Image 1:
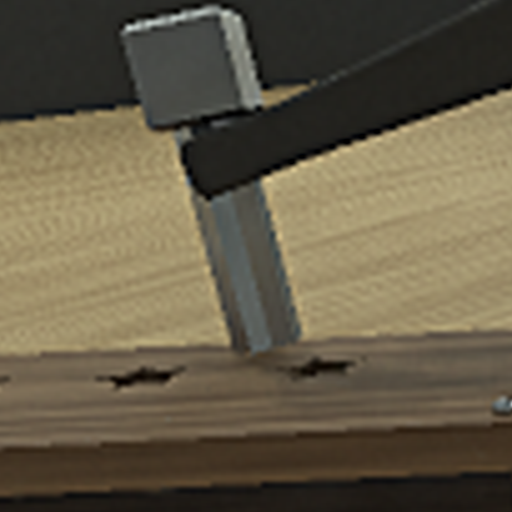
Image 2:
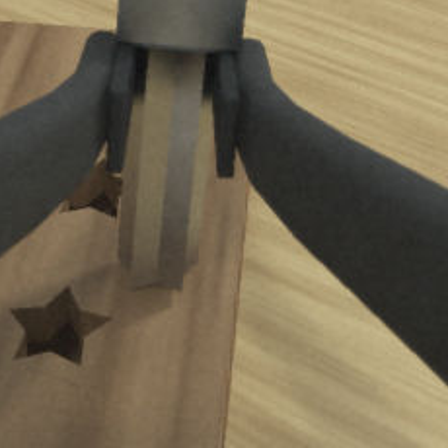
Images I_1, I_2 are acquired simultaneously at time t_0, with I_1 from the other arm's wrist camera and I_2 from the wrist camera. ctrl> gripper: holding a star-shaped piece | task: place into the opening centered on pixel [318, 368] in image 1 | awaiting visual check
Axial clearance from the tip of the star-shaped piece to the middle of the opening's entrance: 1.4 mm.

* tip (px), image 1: (270, 346)
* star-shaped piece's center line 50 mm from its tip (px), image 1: (188, 47)
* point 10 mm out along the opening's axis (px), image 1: (311, 307)
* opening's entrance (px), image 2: (56, 326)
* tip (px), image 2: (156, 268)
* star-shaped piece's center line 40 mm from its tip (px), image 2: (180, 11)
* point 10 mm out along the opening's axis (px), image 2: (53, 273)
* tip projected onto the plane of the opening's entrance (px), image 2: (156, 275)
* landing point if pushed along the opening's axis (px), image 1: (271, 354)

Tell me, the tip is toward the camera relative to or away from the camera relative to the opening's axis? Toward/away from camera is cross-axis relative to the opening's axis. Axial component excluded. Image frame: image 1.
away

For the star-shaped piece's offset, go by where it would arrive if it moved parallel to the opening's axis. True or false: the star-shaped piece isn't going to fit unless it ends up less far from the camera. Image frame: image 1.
True

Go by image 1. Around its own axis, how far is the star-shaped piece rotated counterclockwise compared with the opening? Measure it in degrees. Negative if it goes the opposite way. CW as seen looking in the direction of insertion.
6

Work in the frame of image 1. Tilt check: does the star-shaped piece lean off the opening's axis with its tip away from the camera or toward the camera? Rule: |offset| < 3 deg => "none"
toward

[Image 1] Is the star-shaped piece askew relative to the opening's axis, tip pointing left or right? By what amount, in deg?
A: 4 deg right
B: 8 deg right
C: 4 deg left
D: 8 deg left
B

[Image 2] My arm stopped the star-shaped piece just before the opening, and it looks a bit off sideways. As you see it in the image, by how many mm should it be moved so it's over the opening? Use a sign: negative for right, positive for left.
+14.1 mm

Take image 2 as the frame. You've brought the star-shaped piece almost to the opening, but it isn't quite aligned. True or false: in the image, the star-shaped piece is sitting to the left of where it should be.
False
